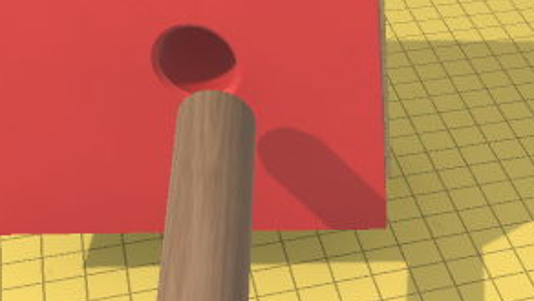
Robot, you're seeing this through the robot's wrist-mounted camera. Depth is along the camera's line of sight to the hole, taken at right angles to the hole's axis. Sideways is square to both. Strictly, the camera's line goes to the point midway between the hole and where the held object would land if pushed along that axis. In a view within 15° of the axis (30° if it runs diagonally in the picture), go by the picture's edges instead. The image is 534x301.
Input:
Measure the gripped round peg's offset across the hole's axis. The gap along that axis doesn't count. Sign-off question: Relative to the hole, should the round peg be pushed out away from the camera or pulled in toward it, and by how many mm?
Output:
In toward the camera, 4.0 mm
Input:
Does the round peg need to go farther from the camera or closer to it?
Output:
Closer to the camera, by 4.0 mm.
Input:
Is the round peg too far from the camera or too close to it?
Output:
Too far from the camera, by 4.0 mm.
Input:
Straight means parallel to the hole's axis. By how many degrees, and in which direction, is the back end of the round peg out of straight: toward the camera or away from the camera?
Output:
6°, away from the camera
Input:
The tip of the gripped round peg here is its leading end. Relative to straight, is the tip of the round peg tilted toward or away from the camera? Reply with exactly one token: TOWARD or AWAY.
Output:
TOWARD
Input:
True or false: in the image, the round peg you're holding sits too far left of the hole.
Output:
False
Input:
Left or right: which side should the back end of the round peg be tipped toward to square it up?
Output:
Left
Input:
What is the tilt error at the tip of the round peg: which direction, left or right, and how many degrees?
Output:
Left, 4°
